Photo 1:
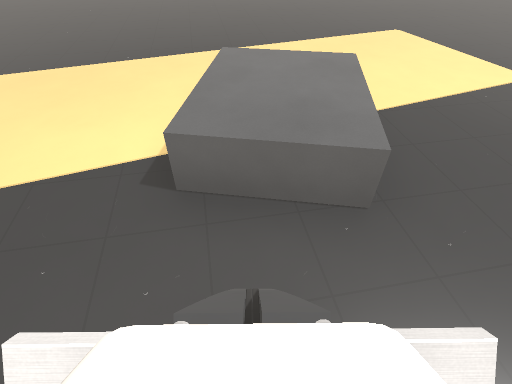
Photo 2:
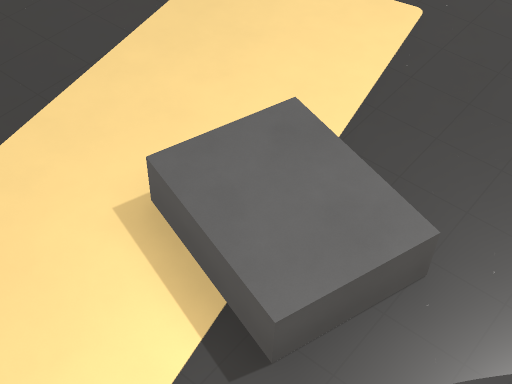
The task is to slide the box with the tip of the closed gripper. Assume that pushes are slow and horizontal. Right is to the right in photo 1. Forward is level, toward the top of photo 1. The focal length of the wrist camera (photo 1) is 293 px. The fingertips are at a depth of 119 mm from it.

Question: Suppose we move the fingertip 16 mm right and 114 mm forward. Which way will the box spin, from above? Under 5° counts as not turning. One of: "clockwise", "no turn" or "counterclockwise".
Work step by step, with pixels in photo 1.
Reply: The push goes from (252, 293) to (276, 140).
In photo 1, it goes mostly up.
The center of mass is at (280, 110). Projected to the push's height, it's at (279, 123).
The push's line passes through the center of mass.
Pushing up, through the center of mass, slides it with almost no turn.
Answer: no turn
